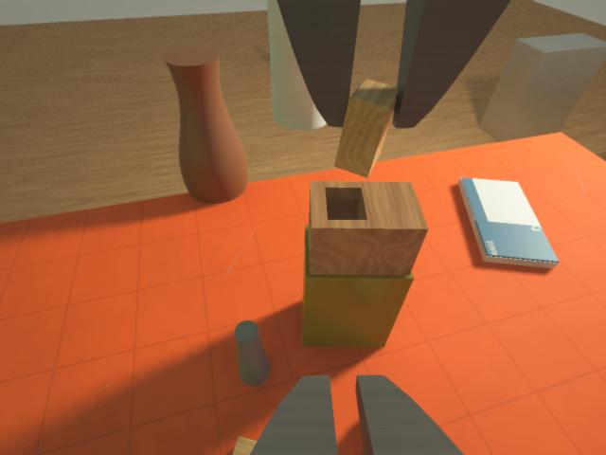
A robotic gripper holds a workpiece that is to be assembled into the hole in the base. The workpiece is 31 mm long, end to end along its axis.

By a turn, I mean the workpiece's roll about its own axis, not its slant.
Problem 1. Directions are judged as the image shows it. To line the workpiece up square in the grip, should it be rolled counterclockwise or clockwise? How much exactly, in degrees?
Counterclockwise, 23.6 degrees

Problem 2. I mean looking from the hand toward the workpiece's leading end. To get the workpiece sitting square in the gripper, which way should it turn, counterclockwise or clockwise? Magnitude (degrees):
Counterclockwise, 23.6 degrees

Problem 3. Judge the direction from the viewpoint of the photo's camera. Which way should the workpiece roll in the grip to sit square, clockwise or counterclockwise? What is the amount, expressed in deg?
Counterclockwise, 23.6 degrees

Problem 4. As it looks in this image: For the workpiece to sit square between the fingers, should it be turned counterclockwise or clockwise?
Counterclockwise
